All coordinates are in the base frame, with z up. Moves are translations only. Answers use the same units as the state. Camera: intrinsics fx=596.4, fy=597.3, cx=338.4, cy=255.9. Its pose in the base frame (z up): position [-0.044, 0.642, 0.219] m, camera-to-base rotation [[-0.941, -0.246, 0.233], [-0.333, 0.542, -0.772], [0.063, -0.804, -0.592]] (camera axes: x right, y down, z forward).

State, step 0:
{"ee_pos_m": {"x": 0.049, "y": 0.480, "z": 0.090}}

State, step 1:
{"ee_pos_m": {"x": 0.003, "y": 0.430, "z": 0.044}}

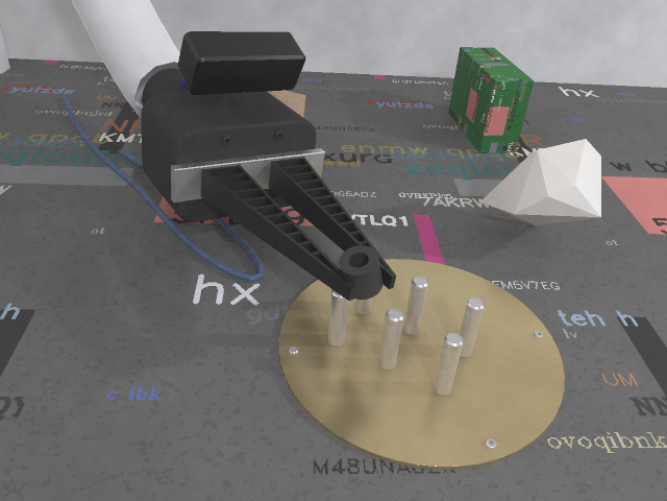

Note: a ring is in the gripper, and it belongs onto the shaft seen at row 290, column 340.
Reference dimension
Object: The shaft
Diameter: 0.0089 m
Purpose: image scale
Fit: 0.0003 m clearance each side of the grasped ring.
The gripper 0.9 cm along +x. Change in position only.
{"x": 0.009, "y": 0.000, "z": 0.000}
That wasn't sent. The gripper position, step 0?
{"x": 0.049, "y": 0.480, "z": 0.090}
